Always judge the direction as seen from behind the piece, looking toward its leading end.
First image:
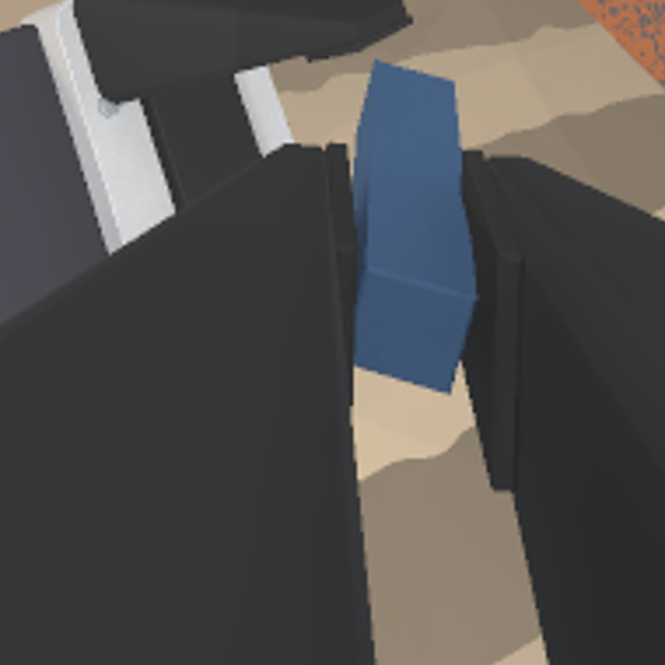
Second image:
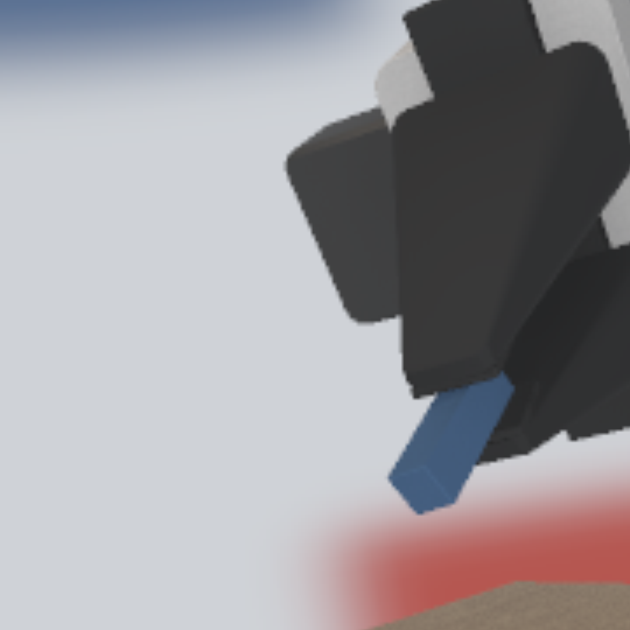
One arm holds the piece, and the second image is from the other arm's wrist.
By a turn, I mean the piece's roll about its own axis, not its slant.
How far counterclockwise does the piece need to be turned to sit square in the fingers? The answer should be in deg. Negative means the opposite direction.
11
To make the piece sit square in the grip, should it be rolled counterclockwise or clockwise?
counterclockwise
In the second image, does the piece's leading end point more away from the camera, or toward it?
toward
